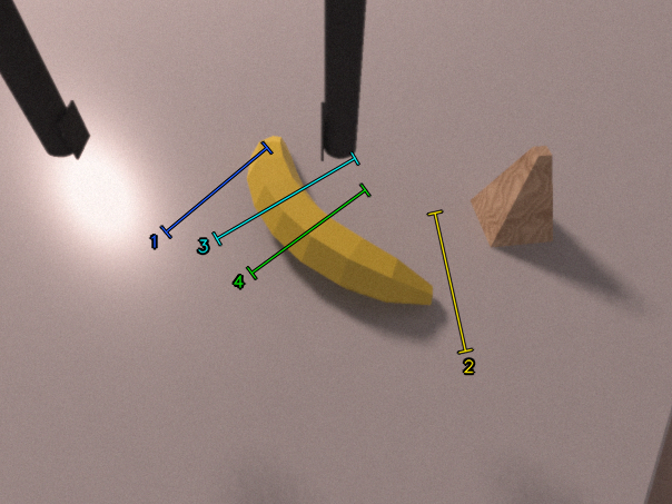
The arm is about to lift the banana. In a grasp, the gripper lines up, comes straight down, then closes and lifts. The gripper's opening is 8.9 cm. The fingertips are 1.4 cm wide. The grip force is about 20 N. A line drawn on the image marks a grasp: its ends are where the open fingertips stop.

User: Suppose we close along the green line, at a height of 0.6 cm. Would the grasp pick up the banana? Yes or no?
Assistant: Yes
